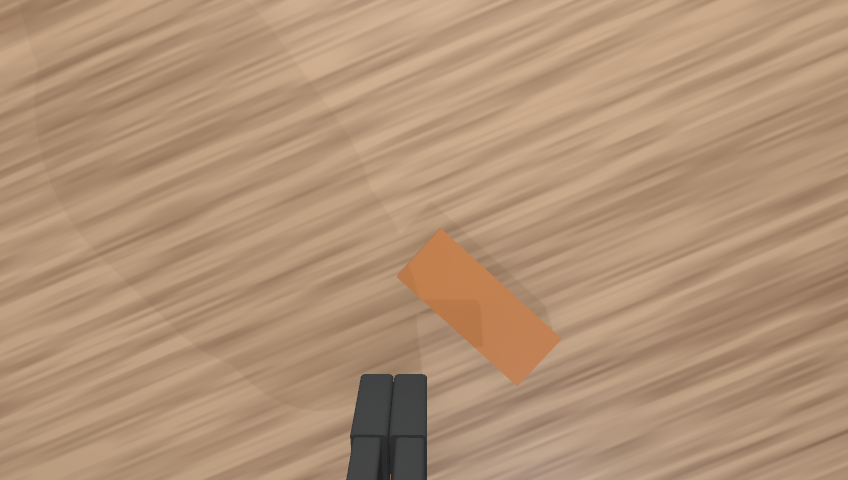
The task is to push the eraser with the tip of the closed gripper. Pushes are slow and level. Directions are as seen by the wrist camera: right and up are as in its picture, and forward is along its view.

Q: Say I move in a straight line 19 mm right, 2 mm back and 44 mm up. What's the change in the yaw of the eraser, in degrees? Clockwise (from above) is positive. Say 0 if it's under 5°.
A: 47

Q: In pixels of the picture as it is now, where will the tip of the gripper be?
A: [454, 259]

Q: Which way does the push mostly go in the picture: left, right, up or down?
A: up

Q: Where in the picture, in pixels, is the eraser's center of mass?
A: [477, 304]
